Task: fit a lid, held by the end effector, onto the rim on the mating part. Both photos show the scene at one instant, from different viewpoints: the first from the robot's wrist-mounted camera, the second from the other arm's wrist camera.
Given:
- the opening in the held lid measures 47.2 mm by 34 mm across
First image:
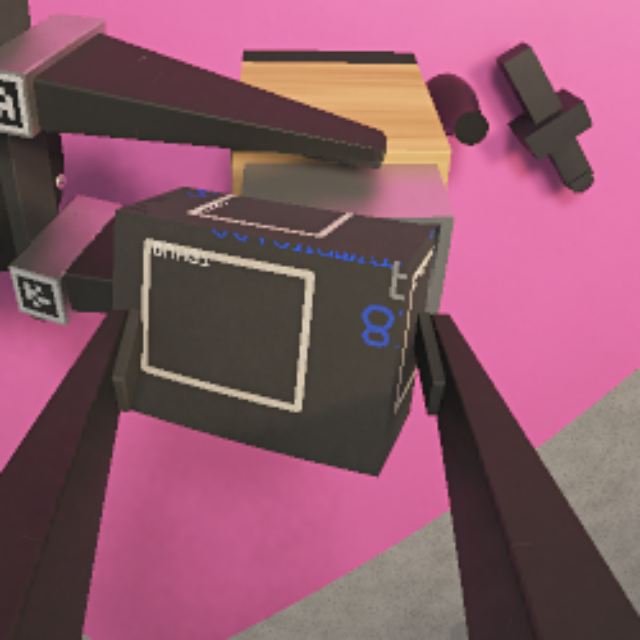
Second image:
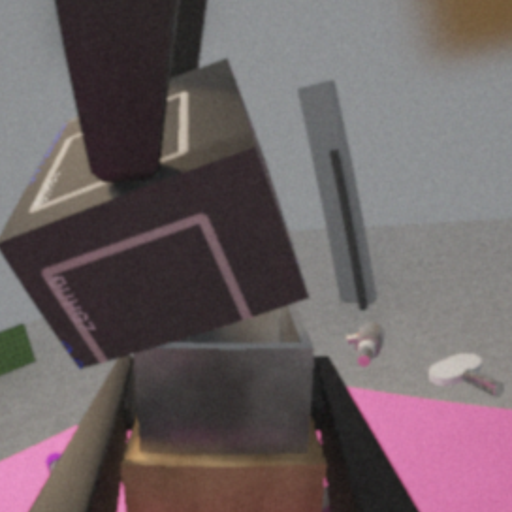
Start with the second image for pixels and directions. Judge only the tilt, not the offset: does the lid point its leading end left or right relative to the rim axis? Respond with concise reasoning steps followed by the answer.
Leading end at (188,249)
10 mm back along its center line: (168,206)
If it were straight, that would be at (187,197)
The difference has a component of 19.1 px left
At about 5.38 px/mm, that's 19.1 / 5.38 = 3.6 mm
Its rear end leans asin(3.6 / 10) = 21° that way, so its leading end points right
So: Right
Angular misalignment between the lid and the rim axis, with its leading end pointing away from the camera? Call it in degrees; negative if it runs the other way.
21
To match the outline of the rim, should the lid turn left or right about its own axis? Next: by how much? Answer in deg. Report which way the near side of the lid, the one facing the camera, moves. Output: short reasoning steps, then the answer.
Across its leading end, its midline runs from (99,279) to (283,216)
Matched to the rim, that would run from (99,279) to (283,216)
So it's rolled about 0°
So: 0 deg
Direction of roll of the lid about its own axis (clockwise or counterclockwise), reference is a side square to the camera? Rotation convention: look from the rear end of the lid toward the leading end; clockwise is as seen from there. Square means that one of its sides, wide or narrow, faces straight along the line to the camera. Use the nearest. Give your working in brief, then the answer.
Across its leading end, its midline runs from (99,279) to (283,216)
Square to the camera, that would run from (98,291) to (278,206)
So it's rolled about 13° clockwise
So: Clockwise
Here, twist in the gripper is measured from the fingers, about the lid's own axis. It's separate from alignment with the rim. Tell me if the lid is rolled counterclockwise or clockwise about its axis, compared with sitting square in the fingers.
Clockwise
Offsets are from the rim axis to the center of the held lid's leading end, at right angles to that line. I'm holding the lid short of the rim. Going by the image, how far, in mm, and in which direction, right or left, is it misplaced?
7.2 mm, left
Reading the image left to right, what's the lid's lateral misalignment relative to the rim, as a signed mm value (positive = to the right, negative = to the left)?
-7.2 mm
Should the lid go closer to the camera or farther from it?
Farther
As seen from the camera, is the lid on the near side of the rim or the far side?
near
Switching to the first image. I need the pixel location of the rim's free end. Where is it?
(344,277)
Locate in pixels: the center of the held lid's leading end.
(295,299)
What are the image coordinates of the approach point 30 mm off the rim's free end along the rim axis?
(353,375)
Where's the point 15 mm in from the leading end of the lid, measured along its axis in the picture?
(267,324)
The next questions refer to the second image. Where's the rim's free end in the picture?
(224,310)
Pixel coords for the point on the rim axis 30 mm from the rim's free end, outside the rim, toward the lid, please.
(224,170)
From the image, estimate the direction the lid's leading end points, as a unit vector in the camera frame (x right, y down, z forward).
[0.34, 0.82, 0.46]
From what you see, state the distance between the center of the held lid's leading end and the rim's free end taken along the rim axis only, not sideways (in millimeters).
15.6
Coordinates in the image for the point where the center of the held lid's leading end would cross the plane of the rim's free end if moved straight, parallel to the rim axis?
(189,326)
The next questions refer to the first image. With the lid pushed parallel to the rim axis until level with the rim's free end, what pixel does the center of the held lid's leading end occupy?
(294,252)
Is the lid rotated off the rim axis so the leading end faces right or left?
Right
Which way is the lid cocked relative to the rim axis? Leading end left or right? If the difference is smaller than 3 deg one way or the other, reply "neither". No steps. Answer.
Right
